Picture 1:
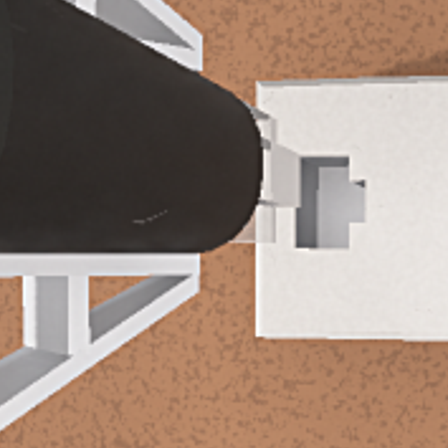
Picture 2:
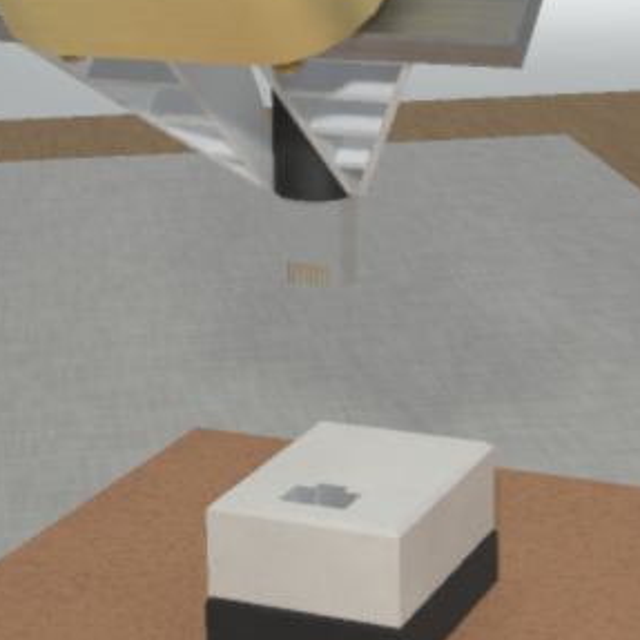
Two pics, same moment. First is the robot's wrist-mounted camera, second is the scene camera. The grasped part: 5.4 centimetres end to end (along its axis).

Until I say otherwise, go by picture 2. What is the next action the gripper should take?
It's lined up and straight, so slide it straight in.
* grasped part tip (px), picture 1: [243, 181]
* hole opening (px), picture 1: [321, 202]
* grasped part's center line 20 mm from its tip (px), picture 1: [169, 162]
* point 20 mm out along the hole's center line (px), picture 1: [285, 191]
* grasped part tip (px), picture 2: [316, 282]
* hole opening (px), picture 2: [320, 497]
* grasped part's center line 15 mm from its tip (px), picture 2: [315, 193]
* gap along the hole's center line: 36.8 mm
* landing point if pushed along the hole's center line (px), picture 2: [321, 497]
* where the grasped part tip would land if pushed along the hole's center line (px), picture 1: [321, 203]

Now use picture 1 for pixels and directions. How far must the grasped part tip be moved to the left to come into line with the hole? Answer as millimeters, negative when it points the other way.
0.0
